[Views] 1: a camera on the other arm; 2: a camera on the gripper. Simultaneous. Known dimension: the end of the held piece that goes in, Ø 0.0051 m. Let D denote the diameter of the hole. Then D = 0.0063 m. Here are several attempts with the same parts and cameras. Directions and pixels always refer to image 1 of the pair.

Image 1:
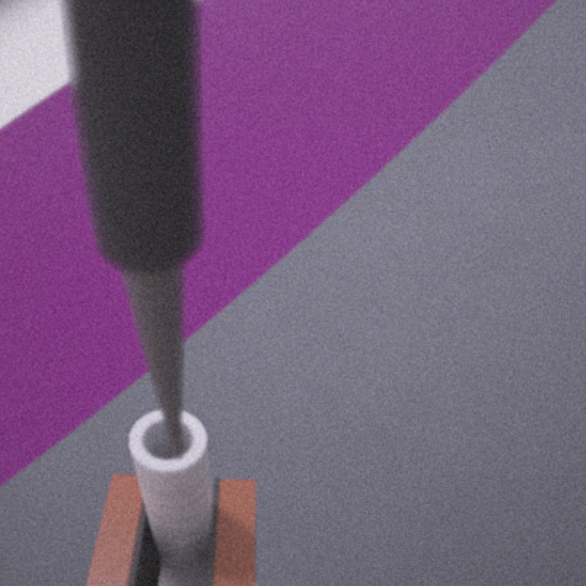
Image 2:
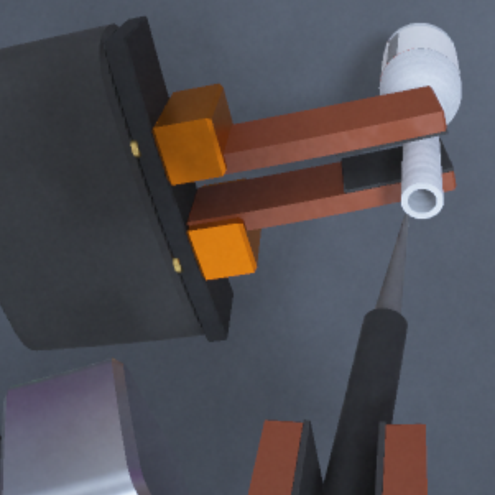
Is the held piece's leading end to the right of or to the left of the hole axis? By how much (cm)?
0.1 cm right
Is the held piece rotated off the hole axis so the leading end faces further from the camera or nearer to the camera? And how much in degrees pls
6° further
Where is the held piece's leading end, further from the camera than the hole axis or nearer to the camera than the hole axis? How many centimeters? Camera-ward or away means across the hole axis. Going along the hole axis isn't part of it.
0.4 cm nearer
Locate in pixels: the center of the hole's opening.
(167, 439)
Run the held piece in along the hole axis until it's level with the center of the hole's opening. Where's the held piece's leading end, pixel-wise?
(180, 465)
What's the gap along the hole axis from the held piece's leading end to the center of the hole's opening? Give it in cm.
0.2 cm

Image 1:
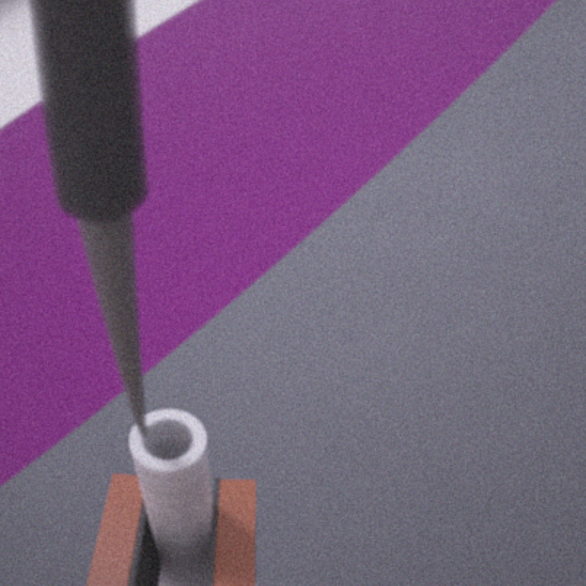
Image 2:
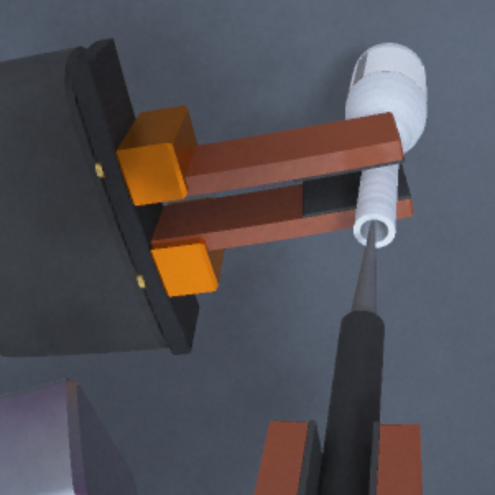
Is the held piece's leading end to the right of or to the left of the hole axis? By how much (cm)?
0.3 cm left
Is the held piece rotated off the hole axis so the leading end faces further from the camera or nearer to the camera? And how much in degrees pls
0°
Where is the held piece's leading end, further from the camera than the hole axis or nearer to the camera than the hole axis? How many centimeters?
0.1 cm further
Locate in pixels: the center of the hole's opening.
(167, 439)
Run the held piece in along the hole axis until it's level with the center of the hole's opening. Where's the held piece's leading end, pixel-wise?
(143, 435)
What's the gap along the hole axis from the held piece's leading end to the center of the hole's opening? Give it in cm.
0.0 cm

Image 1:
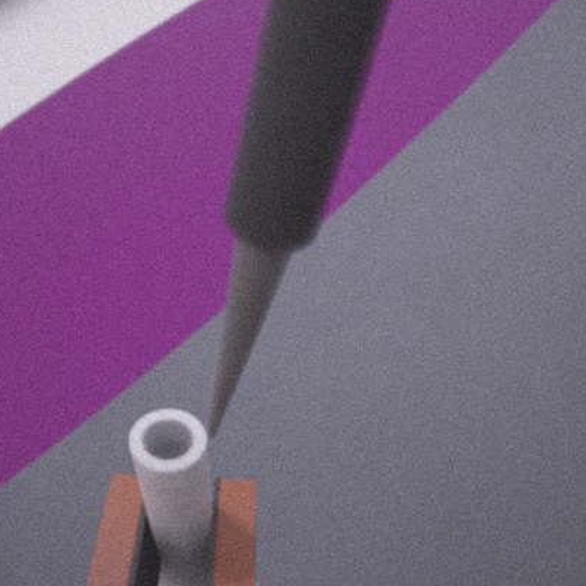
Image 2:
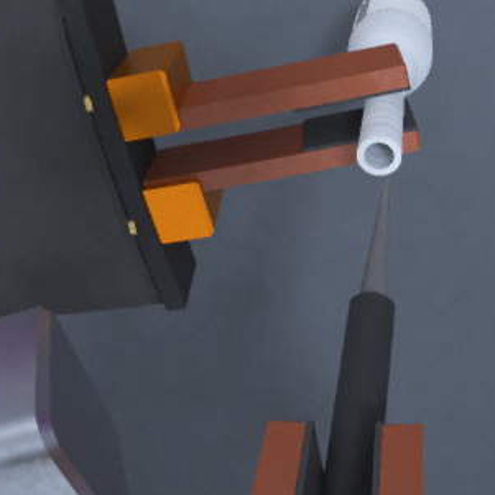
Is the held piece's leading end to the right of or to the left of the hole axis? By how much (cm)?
0.5 cm right
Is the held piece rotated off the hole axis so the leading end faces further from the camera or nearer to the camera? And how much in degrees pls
6° further
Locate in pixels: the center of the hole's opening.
(167, 439)
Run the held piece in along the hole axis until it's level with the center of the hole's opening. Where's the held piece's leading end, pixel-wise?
(211, 435)
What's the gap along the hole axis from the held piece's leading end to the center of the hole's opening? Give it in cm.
0.0 cm

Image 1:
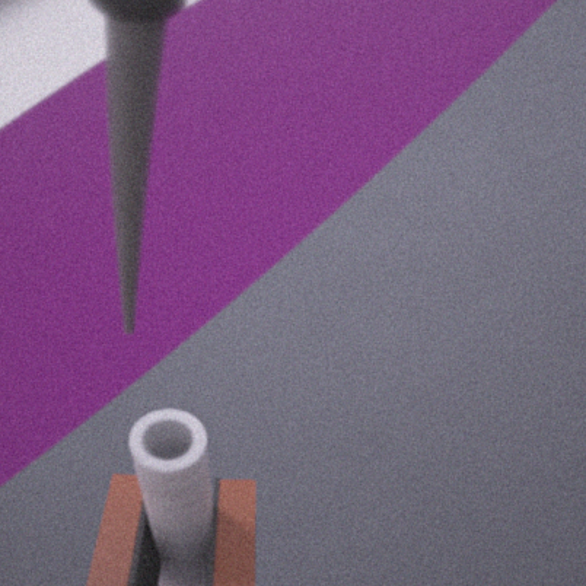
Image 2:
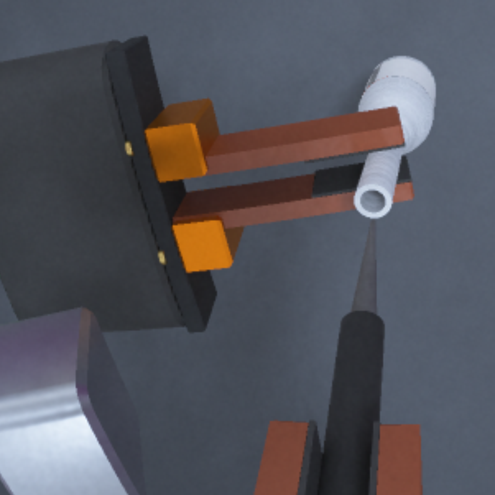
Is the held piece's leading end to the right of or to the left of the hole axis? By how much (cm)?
0.2 cm left
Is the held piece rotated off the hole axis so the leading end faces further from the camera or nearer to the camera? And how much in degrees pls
1° nearer
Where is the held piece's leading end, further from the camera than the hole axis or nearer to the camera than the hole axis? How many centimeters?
0.3 cm further
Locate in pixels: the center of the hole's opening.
(167, 439)
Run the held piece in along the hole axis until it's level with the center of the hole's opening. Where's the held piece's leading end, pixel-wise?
(145, 421)
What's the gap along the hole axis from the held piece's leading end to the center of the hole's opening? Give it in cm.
1.6 cm

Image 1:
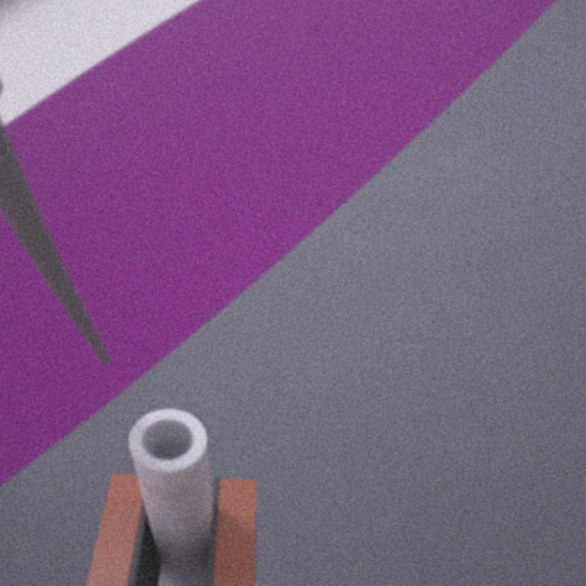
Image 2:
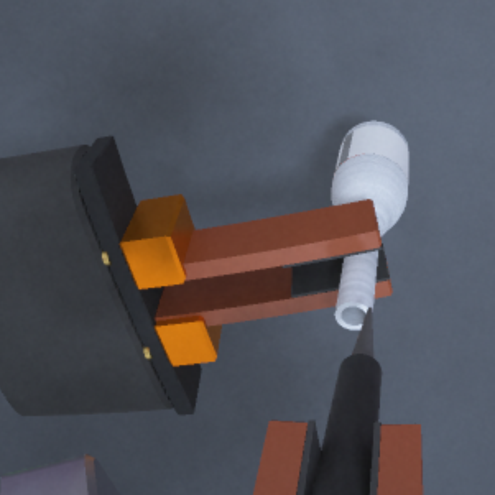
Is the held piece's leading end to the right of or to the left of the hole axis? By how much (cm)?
0.5 cm left
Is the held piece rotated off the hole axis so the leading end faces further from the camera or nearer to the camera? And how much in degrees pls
10° nearer
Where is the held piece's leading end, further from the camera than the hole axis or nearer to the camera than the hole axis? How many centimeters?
0.8 cm further
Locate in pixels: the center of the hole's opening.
(167, 439)
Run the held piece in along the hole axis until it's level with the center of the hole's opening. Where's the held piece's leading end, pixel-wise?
(115, 397)
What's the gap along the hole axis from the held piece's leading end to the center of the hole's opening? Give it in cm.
0.7 cm
